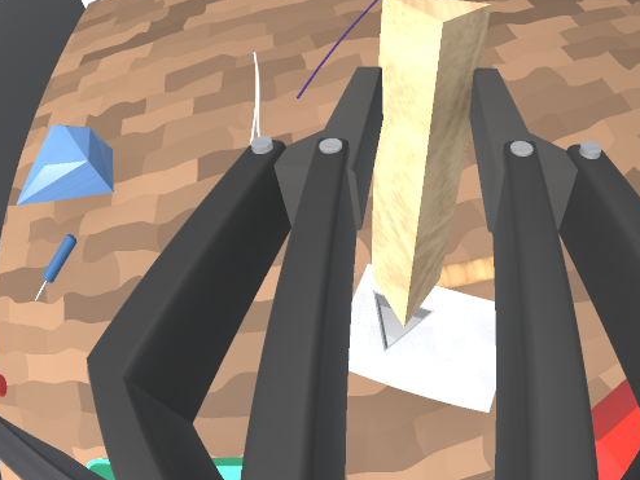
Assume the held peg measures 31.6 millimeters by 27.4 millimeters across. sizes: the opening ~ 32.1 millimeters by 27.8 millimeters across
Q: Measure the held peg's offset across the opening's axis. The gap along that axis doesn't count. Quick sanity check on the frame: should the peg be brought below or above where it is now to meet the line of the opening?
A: Below
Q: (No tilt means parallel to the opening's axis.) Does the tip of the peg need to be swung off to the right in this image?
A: Yes.
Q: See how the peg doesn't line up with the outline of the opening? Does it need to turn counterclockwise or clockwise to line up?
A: clockwise
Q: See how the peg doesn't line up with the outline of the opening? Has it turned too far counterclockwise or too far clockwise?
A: counterclockwise
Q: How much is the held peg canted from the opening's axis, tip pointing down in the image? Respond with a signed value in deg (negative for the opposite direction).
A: 21
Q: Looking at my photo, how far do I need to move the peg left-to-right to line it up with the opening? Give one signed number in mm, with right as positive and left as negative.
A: -4.7 mm
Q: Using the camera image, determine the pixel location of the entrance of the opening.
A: x=397, y=317
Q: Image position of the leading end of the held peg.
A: x=405, y=293
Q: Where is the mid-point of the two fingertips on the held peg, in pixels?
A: x=427, y=93
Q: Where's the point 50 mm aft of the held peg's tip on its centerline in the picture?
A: x=414, y=214
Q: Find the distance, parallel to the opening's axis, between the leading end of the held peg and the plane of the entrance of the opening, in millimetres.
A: Can't tell exactly from nearly end-on: probably 20 to 42 mm. A side view would settle it.
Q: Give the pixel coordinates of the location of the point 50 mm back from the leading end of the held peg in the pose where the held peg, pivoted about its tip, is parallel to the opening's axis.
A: x=402, y=257
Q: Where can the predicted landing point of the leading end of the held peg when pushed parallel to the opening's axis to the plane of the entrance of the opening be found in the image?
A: x=406, y=308
